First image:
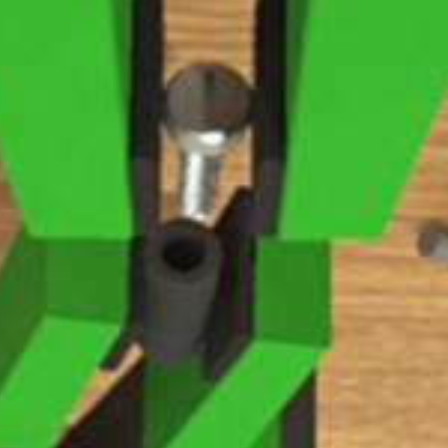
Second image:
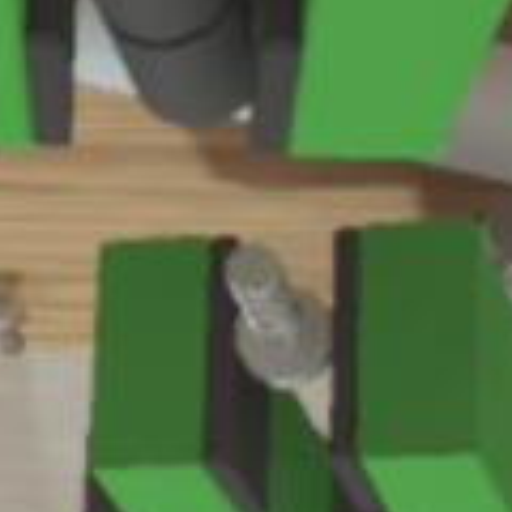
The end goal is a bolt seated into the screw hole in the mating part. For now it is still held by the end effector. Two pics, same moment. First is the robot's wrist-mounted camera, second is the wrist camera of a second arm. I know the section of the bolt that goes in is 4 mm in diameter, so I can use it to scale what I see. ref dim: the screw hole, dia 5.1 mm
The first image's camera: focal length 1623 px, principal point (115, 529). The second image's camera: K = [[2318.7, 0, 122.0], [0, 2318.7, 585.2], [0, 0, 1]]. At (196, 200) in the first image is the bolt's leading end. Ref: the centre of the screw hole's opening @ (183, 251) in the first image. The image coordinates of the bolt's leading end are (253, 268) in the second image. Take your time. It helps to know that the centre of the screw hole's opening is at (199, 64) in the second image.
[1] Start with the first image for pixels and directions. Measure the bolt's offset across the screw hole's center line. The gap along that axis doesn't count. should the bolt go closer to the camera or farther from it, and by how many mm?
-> farther from the camera, 5.4 mm
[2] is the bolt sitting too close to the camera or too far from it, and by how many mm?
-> too close to the camera, 5.4 mm
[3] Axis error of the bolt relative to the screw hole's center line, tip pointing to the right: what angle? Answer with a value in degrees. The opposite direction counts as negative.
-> 1
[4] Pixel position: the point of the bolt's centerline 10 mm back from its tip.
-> (202, 148)
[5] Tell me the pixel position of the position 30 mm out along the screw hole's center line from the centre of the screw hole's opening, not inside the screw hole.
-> (206, 111)
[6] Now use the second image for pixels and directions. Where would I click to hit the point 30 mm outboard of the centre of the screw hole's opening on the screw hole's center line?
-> (263, 230)
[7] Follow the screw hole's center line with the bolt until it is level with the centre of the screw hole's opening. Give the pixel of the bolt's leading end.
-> (202, 146)
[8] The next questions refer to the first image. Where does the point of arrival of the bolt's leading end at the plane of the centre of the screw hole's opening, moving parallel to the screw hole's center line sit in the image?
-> (179, 296)
